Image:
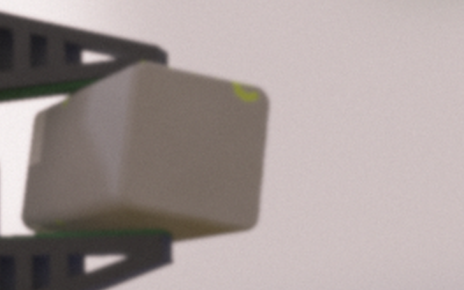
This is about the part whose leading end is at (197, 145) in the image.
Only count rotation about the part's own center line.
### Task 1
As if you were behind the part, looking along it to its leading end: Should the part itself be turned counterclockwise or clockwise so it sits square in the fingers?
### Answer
clockwise
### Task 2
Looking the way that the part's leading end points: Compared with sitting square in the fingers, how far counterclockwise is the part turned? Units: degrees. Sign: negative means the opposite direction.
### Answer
9
